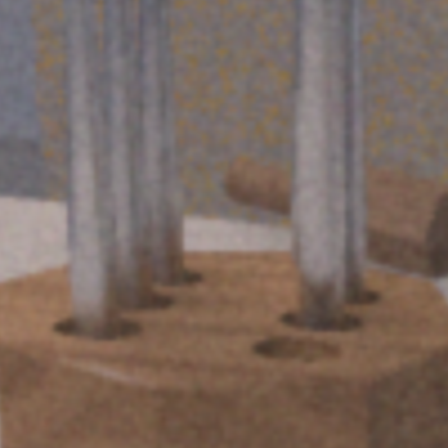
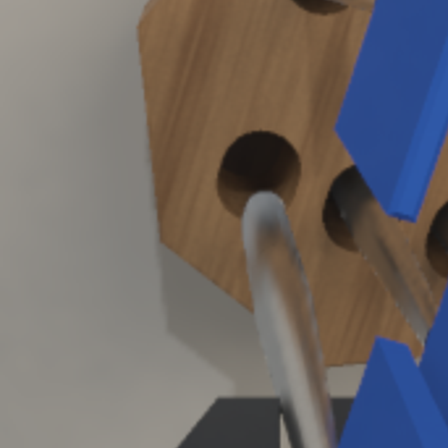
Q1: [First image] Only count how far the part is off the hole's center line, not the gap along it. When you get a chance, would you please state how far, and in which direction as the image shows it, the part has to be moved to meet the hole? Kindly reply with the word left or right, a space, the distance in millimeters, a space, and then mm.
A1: left 3.1 mm
